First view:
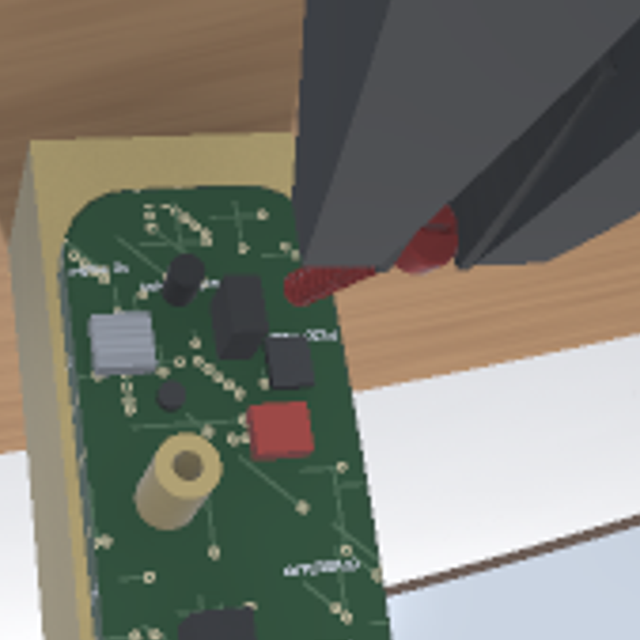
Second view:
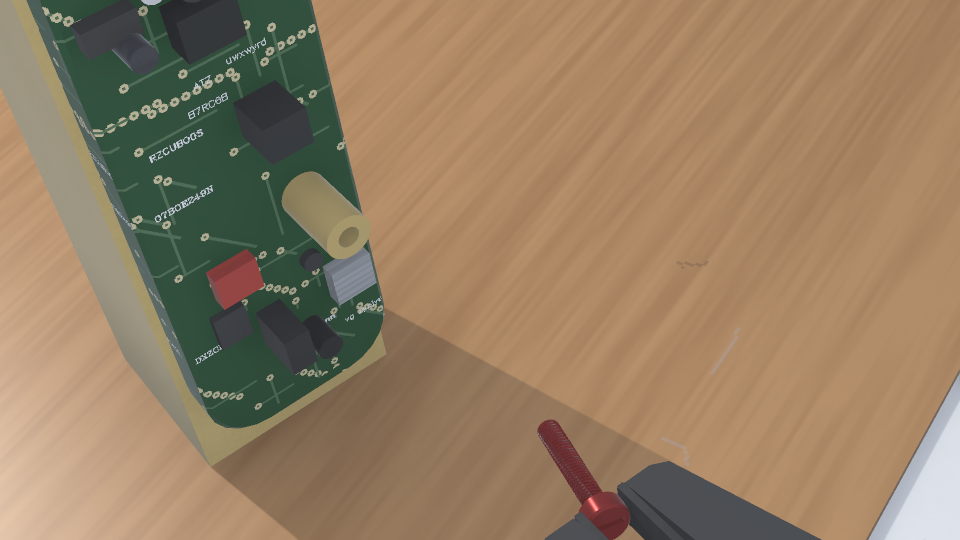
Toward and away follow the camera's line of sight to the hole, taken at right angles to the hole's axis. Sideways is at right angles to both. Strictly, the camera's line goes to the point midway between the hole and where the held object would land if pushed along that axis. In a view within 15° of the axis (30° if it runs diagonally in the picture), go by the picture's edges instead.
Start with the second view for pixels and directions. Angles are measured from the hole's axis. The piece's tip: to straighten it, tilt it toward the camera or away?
Toward, by 16.6°.
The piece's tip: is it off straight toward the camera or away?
Away, by 16.6°.
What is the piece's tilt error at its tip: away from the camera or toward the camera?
The tip is off by 16.6° away from the camera.
